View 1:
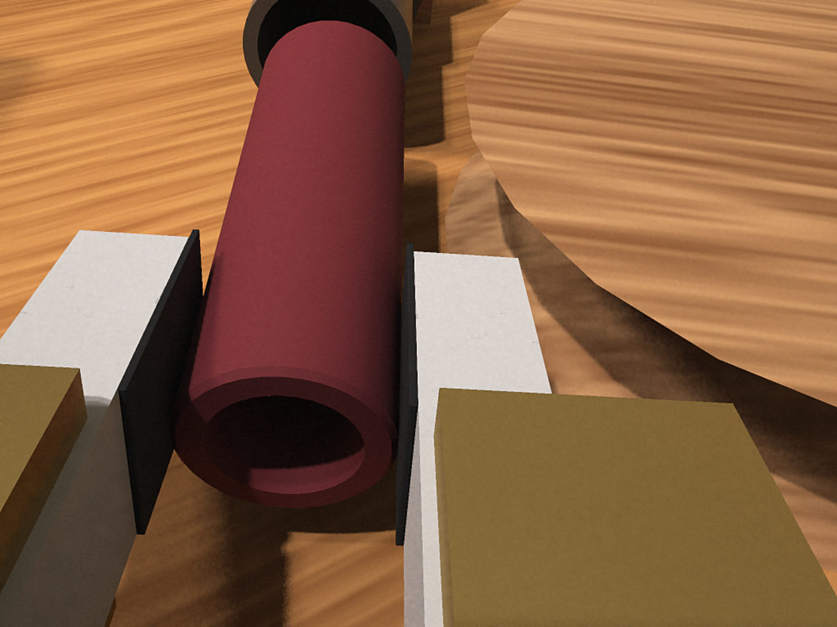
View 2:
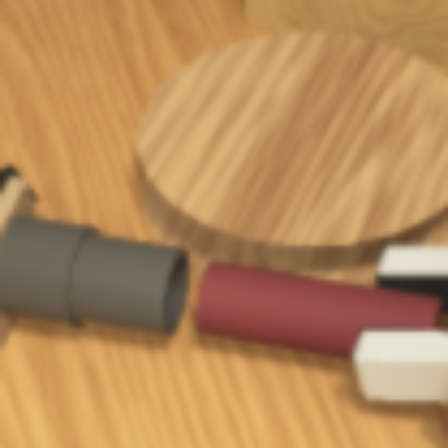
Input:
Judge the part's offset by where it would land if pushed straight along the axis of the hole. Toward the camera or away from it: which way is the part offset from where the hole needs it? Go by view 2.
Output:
Away

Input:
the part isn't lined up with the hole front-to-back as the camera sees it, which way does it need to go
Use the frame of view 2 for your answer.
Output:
forward, toward the camera

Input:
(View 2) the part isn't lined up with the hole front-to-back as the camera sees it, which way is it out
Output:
back, away from the camera
